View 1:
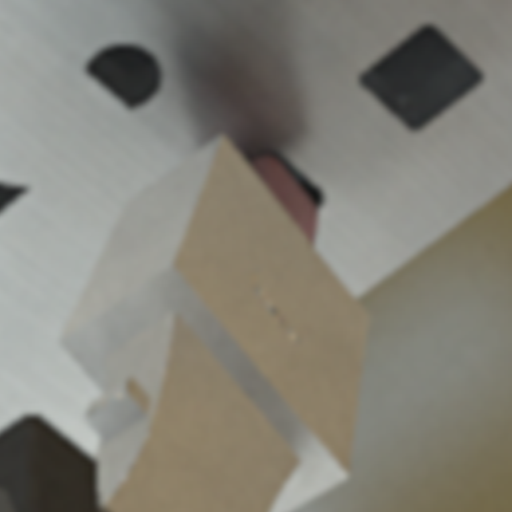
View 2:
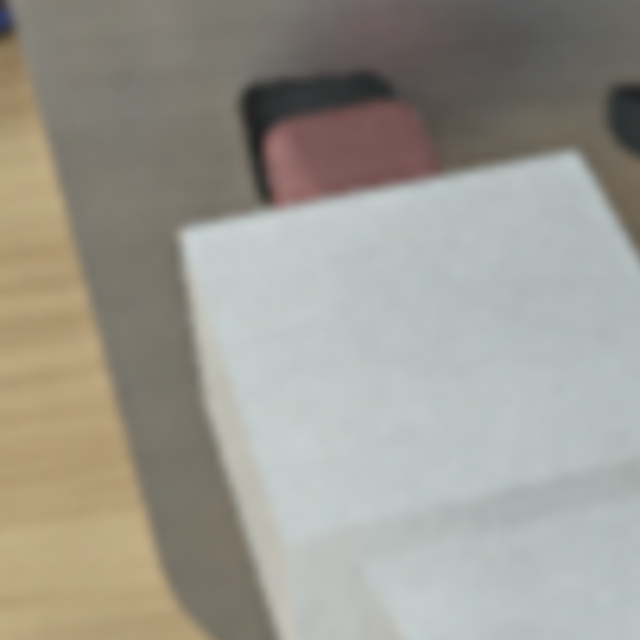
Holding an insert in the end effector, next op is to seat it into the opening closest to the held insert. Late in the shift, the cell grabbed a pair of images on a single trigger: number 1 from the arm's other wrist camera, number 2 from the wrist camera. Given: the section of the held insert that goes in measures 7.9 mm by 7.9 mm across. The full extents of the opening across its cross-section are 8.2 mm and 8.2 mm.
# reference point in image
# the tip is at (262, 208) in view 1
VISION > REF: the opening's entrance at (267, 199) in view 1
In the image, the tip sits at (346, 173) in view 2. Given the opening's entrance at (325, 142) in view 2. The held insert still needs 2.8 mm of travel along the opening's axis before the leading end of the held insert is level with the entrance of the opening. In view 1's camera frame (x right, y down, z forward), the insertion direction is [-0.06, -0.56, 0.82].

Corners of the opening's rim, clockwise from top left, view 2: (232, 82), (391, 68), (415, 200), (261, 214)
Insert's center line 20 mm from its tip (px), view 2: (441, 390)
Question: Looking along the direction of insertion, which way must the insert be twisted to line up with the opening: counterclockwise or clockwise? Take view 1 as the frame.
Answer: counterclockwise
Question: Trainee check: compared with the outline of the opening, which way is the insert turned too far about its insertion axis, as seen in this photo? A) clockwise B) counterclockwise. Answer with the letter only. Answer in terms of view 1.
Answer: A
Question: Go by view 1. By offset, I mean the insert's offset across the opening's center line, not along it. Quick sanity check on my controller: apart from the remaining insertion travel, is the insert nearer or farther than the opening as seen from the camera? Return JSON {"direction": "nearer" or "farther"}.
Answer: {"direction": "nearer"}
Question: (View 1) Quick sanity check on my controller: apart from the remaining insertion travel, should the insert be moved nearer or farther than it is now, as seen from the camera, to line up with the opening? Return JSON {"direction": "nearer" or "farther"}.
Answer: {"direction": "farther"}
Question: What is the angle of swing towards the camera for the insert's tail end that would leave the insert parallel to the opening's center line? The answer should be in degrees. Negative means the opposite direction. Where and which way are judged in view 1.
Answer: -14
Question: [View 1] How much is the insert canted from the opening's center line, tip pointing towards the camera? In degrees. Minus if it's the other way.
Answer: -14
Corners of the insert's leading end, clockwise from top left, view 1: (198, 197), (270, 148), (326, 218), (254, 266)
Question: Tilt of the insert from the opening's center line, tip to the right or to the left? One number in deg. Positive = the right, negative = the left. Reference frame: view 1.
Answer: 10
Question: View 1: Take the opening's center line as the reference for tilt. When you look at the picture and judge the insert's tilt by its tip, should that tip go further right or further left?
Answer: The tip should go further left.
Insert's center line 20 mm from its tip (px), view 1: (231, 313)
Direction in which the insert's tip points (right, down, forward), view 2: [-0.37, -0.48, 0.79]
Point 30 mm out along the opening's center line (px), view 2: (259, 521)
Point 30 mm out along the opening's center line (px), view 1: (307, 440)
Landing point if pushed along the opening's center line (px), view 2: (351, 144)
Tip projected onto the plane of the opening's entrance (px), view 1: (259, 189)
